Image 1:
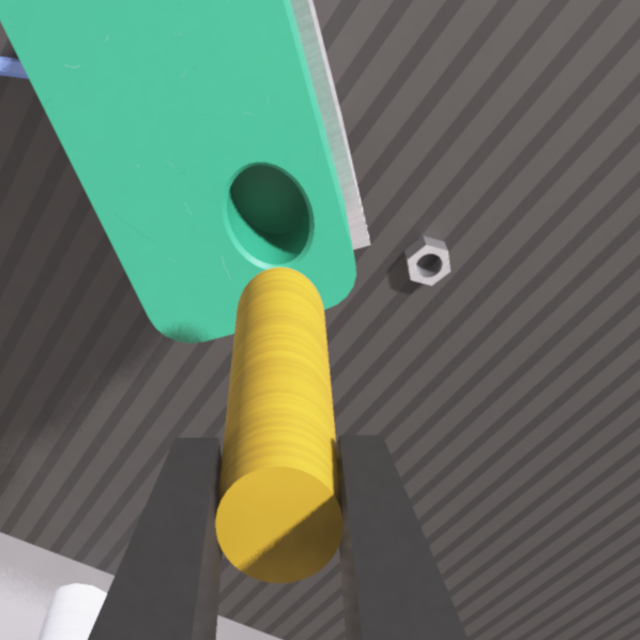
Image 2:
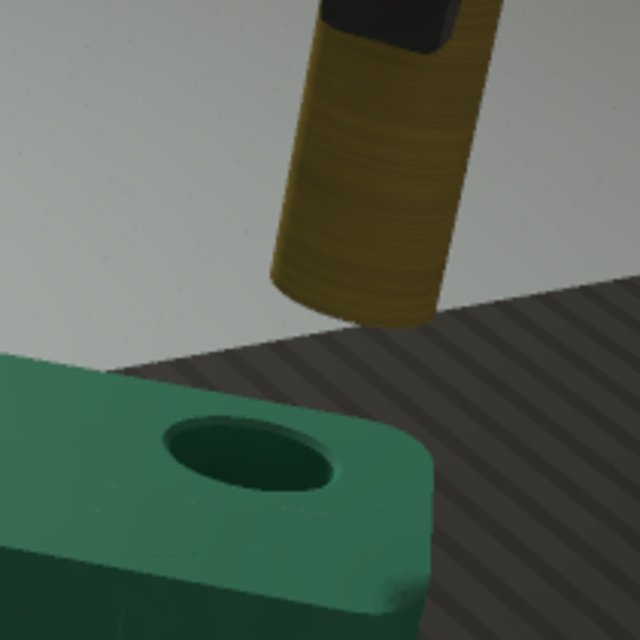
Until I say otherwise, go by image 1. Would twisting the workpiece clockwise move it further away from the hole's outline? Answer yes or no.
Yes

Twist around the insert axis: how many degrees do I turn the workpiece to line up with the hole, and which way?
16°, counterclockwise

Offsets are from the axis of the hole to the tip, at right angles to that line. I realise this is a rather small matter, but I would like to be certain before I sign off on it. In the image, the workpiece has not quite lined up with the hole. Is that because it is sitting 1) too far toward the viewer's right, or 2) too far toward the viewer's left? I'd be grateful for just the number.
1

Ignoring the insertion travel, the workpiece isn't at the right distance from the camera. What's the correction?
Bring it closer to the camera.

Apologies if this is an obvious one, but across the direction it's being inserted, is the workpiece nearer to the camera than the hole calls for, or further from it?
further
